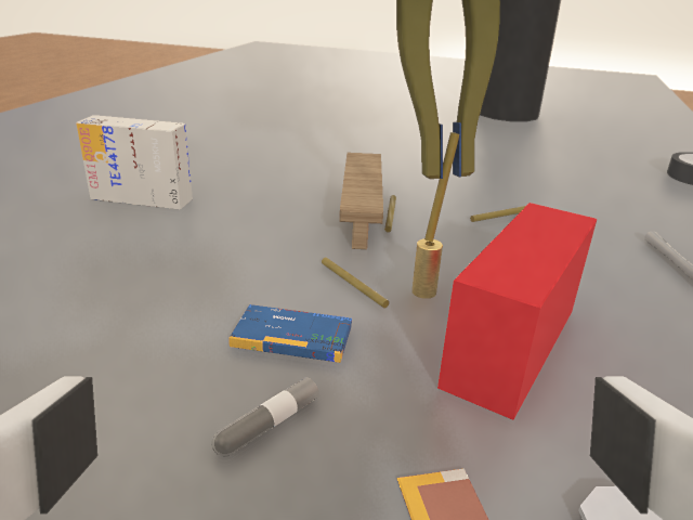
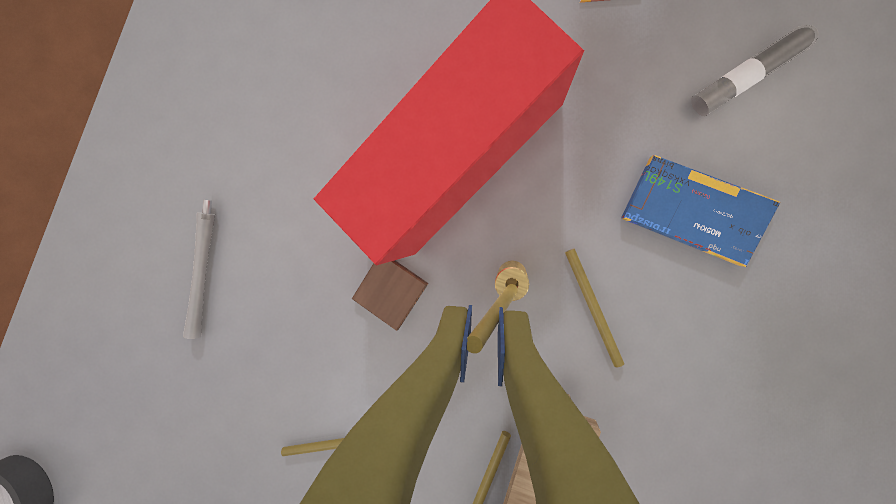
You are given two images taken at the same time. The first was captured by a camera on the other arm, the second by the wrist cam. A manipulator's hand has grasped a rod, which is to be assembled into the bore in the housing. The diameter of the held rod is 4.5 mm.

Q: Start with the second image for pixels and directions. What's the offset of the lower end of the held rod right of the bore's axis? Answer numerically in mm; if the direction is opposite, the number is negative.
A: 0
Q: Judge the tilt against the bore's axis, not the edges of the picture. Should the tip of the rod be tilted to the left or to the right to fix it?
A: The tip should be tilted to the left.
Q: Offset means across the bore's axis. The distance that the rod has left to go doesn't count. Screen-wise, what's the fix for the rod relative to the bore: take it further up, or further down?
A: Take it further up on the screen.
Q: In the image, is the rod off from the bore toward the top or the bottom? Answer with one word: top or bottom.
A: bottom
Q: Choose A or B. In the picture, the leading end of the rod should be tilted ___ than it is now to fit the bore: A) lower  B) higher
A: A
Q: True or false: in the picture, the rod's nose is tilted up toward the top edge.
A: True
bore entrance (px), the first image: (429, 243)
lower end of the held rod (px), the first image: (428, 240)
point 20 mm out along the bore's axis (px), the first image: (434, 207)
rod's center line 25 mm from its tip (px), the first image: (440, 192)
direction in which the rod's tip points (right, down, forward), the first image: [-0.17, 0.92, 0.36]
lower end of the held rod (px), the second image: (511, 289)
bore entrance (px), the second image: (511, 284)
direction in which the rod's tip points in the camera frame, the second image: [0.33, -0.16, 0.93]
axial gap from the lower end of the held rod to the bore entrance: 1 mm
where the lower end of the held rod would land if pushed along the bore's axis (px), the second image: (511, 289)
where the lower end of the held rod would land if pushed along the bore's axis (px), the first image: (428, 242)
